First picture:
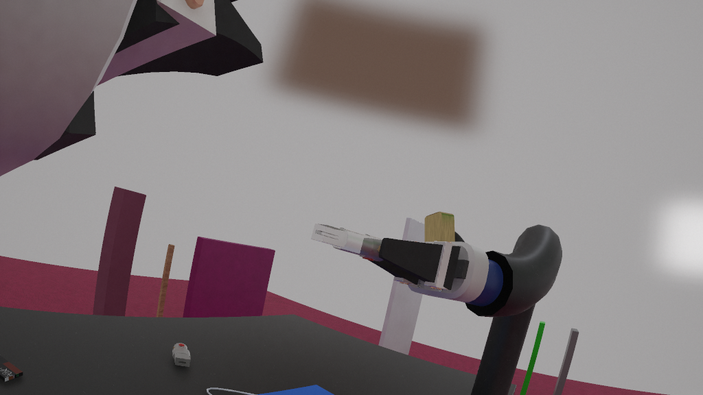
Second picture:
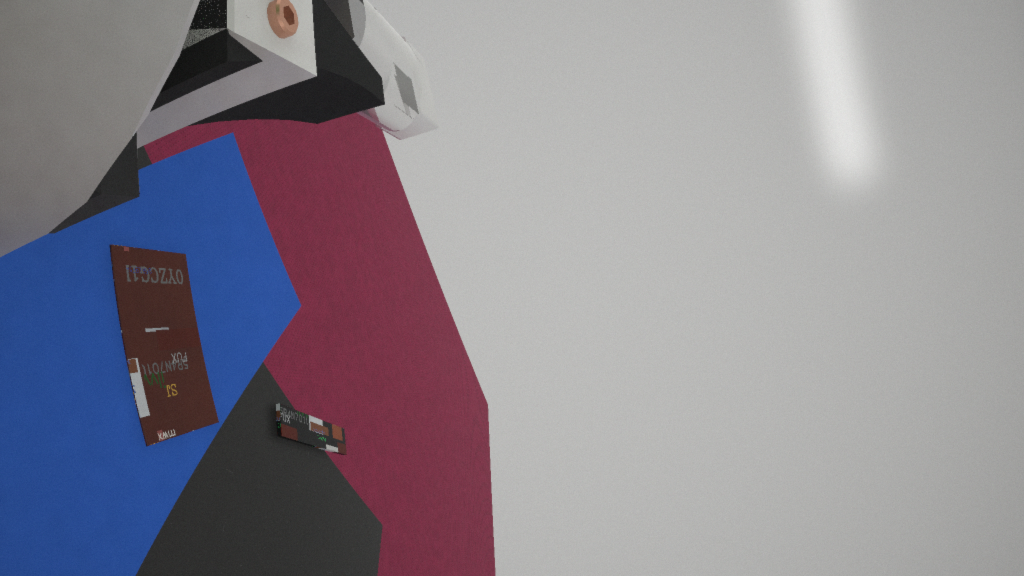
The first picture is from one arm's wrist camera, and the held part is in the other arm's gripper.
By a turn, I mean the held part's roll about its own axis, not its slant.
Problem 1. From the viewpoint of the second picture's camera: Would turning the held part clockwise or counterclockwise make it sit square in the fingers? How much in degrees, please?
Clockwise, 4°
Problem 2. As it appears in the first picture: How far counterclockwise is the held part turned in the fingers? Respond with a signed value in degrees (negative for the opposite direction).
-4
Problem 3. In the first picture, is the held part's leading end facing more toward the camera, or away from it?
Toward
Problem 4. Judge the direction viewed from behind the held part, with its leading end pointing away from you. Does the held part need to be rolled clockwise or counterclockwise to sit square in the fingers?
Clockwise
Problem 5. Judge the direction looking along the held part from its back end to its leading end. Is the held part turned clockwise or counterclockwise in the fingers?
Counterclockwise
